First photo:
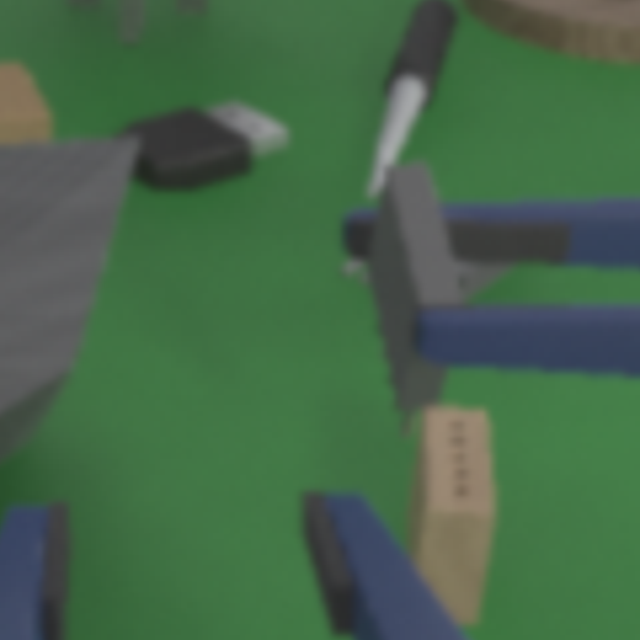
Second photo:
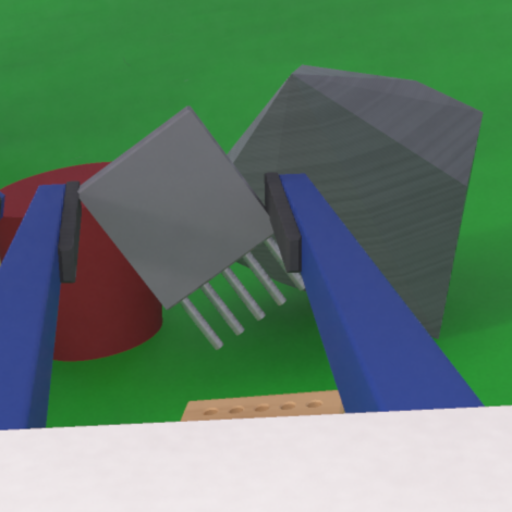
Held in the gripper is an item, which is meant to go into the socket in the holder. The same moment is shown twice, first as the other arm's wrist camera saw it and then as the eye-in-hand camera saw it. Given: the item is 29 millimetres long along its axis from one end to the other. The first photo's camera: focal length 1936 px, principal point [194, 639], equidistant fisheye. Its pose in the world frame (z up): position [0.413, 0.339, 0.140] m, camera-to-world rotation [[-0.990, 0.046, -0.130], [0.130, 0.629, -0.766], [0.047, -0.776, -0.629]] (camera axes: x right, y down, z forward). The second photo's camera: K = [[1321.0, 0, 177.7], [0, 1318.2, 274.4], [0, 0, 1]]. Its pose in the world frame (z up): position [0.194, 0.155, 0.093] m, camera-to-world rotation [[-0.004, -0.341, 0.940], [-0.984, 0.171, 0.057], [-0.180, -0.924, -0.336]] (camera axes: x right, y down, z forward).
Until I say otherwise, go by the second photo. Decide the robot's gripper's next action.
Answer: Swing the item's top 26° right and 5° closer to the camera, pivoting on its lower end. Turn it 14° clockwise, as seen from its top. Shift the item 2 mm left and 8 mm closer to the camera. Then guide it straight in.
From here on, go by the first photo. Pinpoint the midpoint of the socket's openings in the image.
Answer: [457, 456]
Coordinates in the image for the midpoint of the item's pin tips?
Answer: [392, 381]
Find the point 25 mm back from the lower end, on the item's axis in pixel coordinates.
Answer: [420, 254]
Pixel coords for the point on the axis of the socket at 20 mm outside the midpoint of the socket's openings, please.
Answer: [479, 307]
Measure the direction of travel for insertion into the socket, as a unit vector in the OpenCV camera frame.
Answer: [-0.05, 0.78, 0.63]
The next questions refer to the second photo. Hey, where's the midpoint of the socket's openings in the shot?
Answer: [261, 407]
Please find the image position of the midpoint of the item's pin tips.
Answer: [261, 317]
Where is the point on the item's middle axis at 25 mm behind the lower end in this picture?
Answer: [150, 171]
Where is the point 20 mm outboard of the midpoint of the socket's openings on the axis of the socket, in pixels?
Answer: [236, 267]
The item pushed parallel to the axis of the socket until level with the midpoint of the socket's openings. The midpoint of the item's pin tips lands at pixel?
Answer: [271, 378]
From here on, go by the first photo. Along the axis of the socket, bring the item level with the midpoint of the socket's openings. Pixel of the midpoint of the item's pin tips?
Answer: [384, 448]
